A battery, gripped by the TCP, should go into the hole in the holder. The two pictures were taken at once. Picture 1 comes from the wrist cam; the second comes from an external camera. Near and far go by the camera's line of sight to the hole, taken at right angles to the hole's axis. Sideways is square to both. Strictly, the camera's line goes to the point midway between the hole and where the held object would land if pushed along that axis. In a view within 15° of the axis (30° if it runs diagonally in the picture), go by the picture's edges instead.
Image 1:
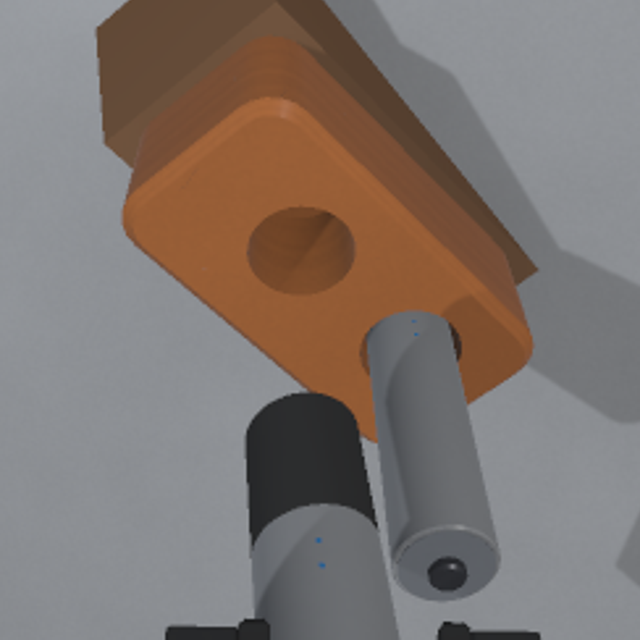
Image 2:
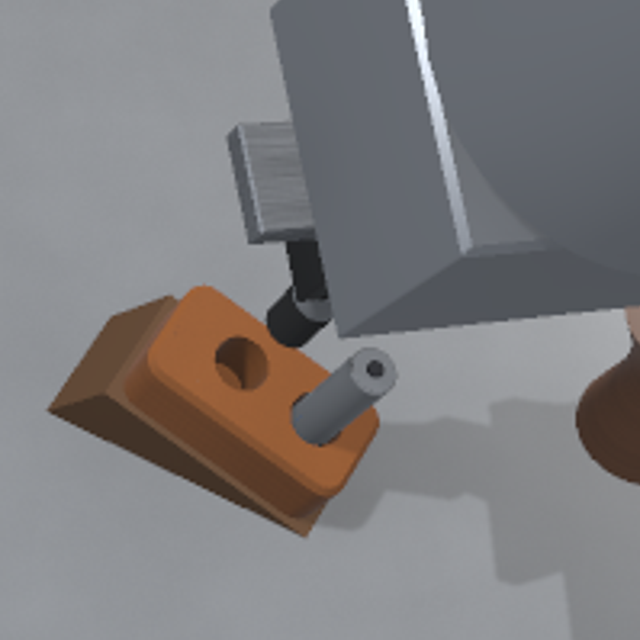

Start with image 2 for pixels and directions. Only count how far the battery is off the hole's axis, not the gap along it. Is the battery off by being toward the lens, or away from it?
Toward the lens, 1 mm.
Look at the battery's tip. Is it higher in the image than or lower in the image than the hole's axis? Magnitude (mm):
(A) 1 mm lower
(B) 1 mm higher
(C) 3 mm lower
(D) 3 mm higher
A
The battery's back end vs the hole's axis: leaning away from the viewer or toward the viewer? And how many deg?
5° away
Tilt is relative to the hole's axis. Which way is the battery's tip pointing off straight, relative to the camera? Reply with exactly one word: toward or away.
toward
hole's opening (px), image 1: [301, 251]
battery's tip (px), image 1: [301, 434]
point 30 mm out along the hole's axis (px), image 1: [307, 466]
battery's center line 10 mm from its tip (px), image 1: [313, 525]
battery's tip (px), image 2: [288, 325]
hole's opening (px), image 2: [241, 363]
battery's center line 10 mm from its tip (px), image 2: [310, 304]
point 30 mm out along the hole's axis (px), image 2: [297, 309]
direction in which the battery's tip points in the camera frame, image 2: [-0.37, 0.33, 0.87]
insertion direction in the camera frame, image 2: [-0.32, 0.27, 0.91]
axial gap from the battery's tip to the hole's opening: 25 mm
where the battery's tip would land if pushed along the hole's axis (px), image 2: [242, 370]
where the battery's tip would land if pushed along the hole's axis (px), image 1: [298, 262]
